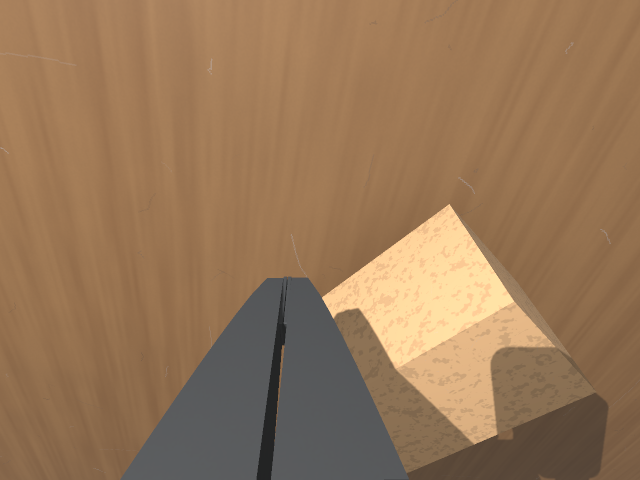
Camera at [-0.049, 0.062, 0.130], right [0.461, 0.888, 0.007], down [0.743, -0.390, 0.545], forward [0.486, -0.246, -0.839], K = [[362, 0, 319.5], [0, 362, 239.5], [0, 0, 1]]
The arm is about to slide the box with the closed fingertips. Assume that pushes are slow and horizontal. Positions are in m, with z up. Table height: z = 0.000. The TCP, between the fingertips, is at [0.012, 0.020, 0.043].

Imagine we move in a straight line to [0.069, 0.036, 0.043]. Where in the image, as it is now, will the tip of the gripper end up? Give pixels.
[402, 375]

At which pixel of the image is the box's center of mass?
[422, 343]

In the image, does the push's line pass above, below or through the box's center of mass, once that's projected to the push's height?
Below it

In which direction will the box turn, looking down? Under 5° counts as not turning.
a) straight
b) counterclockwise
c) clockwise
b
